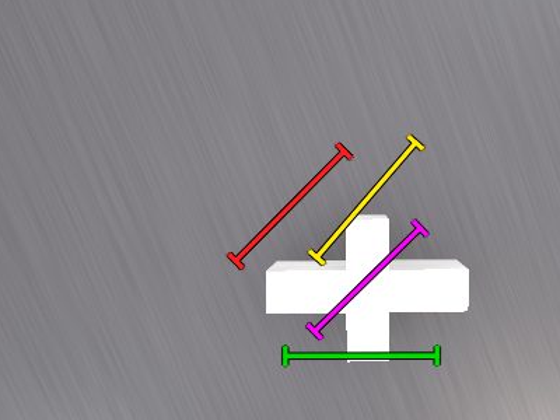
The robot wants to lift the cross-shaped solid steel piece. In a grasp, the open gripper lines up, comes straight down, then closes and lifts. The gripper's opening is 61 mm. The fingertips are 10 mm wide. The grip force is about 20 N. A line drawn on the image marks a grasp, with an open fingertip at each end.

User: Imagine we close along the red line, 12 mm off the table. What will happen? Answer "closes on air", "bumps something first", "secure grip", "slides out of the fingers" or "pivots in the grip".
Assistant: closes on air
